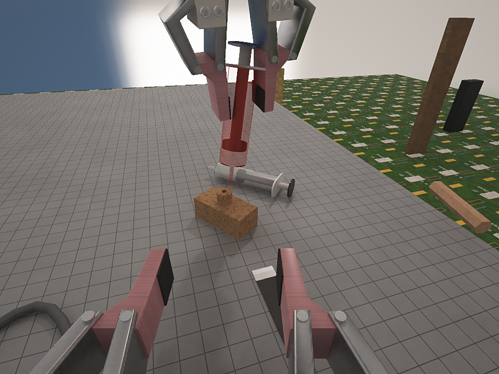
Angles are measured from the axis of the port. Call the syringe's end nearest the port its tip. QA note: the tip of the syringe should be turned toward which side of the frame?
Right
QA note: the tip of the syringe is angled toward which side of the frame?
Left
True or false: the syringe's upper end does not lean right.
false
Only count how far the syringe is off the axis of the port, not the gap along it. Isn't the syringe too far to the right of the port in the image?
Yes
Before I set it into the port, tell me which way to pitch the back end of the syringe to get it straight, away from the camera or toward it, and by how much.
Toward the camera by 10°
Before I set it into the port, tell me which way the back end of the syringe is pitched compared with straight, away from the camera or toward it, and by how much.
Away from the camera by 10°
